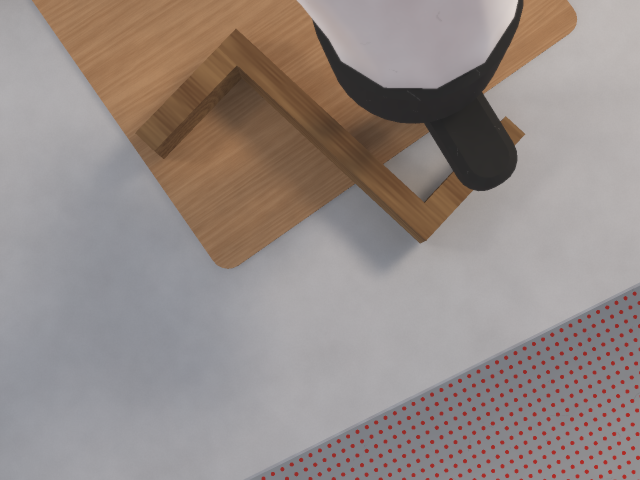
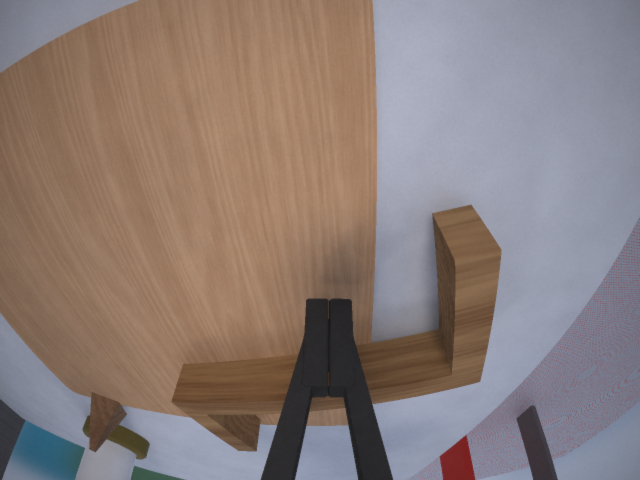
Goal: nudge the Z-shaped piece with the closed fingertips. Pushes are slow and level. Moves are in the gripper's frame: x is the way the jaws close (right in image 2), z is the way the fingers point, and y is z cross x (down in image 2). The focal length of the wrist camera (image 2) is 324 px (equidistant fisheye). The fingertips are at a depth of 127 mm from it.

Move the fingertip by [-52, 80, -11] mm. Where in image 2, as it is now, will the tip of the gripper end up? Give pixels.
[239, 392]

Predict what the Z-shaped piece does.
It slides, and turns counterclockwise by about 10° (seen from above).
